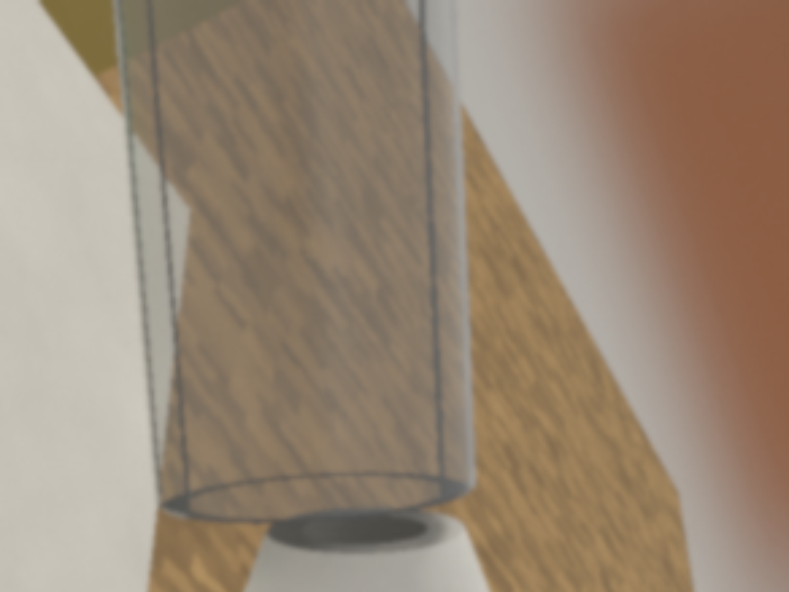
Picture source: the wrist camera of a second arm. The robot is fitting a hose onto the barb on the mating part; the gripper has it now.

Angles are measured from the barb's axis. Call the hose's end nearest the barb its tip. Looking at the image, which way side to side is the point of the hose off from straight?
Right
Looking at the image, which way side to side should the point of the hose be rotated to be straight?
Left
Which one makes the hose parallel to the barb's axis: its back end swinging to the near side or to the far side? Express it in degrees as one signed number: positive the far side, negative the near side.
-3
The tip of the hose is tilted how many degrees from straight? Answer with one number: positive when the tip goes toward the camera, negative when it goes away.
+3°
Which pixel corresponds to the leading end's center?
[316, 495]
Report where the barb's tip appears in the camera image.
[365, 529]
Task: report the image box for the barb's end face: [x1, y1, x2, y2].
[266, 507, 463, 553]
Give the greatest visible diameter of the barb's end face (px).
197 px
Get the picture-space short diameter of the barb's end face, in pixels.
46 px
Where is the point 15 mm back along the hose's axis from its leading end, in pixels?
[299, 217]
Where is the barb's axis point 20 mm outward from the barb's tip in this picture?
[358, 150]
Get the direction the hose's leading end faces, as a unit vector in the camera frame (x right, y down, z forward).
[0.05, 0.97, 0.24]
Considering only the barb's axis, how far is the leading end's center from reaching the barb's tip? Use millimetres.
1.6 mm
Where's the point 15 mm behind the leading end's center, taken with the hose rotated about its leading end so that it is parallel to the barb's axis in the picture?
[308, 217]
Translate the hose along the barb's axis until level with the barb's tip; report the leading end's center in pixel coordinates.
[316, 524]
